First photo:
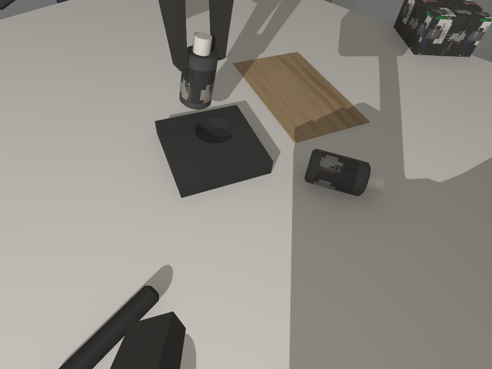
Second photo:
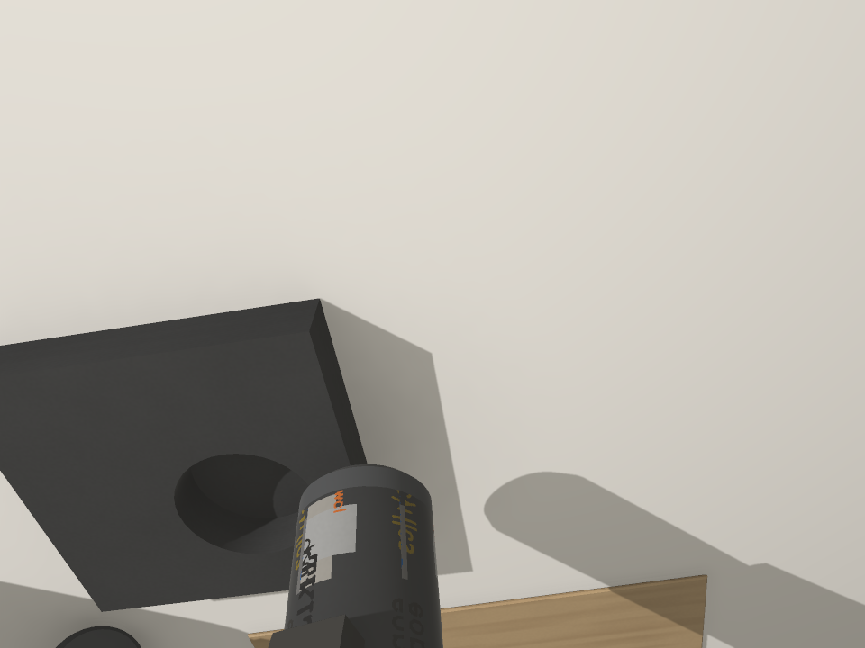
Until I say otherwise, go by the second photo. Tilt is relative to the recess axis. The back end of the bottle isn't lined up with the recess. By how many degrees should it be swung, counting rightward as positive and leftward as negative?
-5°
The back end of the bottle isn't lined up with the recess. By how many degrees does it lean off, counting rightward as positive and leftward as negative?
+5°
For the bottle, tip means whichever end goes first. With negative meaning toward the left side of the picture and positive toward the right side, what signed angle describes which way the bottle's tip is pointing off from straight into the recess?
-5°
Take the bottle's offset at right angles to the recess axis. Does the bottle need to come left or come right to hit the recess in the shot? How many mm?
Left, 23.9 mm
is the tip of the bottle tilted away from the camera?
no
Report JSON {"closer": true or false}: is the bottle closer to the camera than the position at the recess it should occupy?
{"closer": true}
